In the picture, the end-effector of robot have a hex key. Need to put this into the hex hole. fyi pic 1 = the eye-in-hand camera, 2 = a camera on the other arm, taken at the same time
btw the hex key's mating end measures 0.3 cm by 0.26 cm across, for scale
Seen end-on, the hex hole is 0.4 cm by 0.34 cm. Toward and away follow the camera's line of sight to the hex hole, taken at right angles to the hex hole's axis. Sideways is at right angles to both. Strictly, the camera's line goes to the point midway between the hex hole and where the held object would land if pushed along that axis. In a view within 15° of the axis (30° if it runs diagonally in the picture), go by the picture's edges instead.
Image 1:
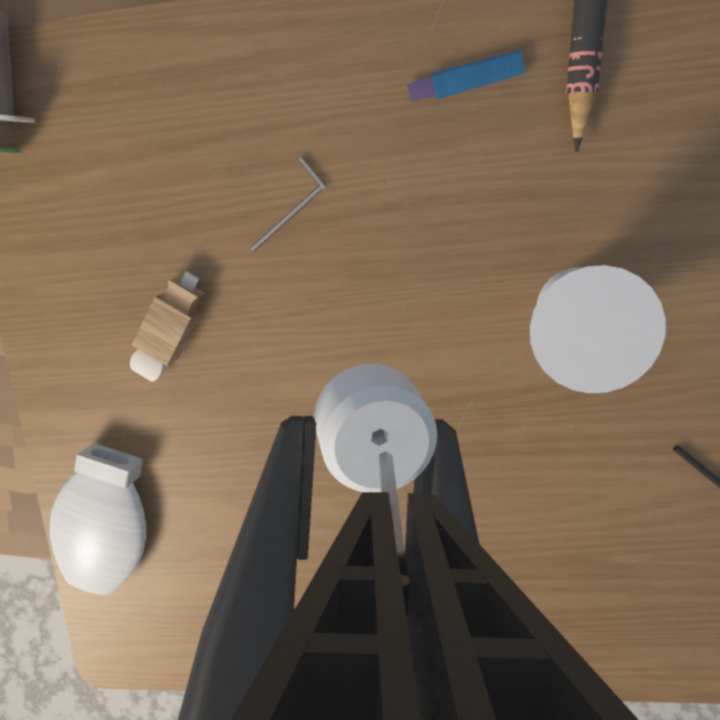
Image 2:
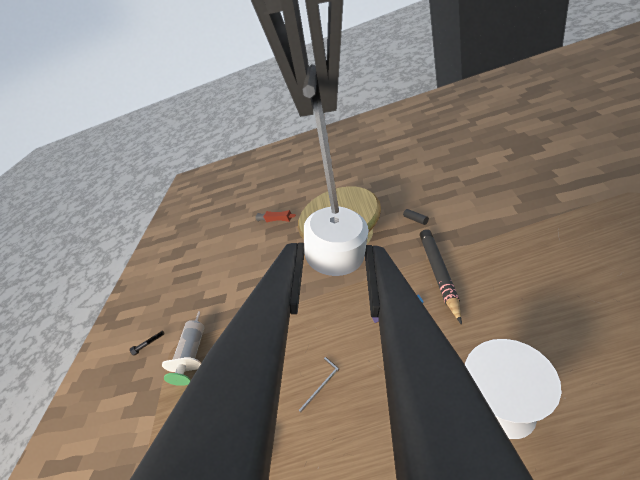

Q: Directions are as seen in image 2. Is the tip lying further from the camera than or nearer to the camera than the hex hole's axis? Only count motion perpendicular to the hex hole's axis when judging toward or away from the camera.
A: nearer
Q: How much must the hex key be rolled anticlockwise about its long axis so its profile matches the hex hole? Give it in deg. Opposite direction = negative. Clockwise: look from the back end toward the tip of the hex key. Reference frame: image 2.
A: -0.6
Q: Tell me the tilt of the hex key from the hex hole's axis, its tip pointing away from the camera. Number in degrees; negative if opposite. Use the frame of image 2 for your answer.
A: -4.6
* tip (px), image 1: (385, 457)
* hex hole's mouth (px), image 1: (379, 437)
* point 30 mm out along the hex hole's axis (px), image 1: (415, 515)
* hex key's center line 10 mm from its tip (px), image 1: (387, 478)
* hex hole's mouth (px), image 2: (334, 220)
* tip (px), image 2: (335, 211)
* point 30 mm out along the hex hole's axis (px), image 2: (338, 149)
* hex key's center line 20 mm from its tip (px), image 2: (327, 162)
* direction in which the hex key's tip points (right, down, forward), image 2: [0.16, 0.75, 0.65]
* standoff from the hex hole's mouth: 6 mm
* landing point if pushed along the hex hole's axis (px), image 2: (334, 223)
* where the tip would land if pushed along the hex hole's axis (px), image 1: (379, 445)
